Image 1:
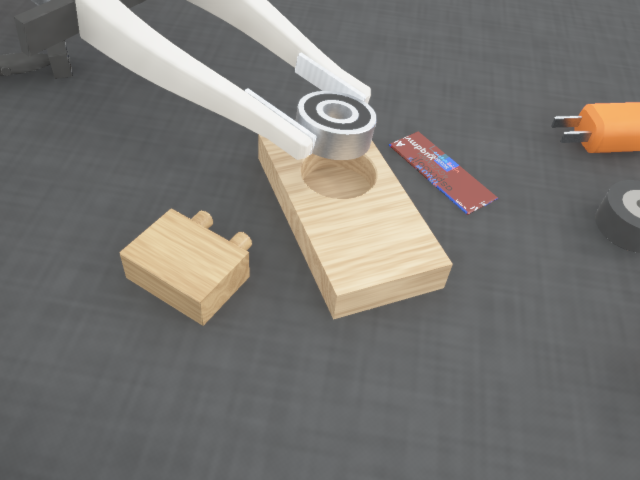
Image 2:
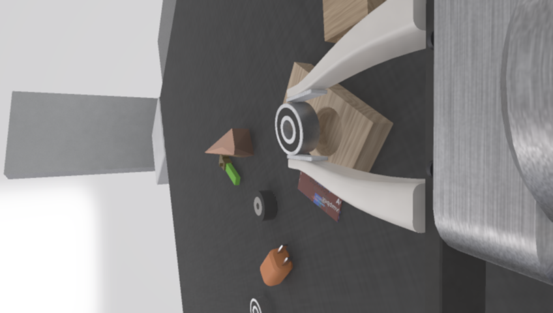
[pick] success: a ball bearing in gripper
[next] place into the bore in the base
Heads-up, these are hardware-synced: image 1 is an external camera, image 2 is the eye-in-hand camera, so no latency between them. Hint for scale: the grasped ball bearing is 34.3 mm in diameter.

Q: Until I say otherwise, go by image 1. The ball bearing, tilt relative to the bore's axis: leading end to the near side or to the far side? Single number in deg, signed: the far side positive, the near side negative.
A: -7
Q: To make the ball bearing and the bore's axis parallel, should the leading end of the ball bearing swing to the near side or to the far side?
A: Far side
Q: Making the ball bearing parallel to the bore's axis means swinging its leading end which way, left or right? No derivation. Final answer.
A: Right
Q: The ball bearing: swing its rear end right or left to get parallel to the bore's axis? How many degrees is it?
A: Left, 4°
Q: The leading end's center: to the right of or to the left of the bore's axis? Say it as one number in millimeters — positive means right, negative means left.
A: -5
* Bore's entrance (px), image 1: (338, 171)
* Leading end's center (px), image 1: (332, 137)
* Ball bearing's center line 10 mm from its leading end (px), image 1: (336, 117)
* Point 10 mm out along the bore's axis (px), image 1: (340, 154)
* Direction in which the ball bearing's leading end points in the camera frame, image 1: [-0.16, 0.73, 0.66]
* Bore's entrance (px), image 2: (325, 131)
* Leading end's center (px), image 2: (304, 127)
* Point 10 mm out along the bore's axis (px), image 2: (313, 131)
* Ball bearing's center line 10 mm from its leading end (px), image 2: (291, 129)
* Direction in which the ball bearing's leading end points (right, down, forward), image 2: [0.87, -0.18, 0.45]
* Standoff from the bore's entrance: 20 mm
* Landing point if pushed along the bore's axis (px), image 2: (328, 127)
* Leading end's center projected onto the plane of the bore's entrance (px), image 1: (328, 170)
